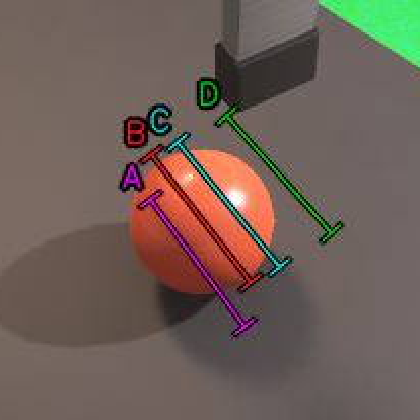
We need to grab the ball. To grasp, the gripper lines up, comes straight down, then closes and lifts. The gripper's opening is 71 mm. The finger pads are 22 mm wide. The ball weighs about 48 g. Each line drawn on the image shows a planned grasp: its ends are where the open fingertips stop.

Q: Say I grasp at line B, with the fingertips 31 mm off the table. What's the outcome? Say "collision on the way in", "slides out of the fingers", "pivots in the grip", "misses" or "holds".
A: holds
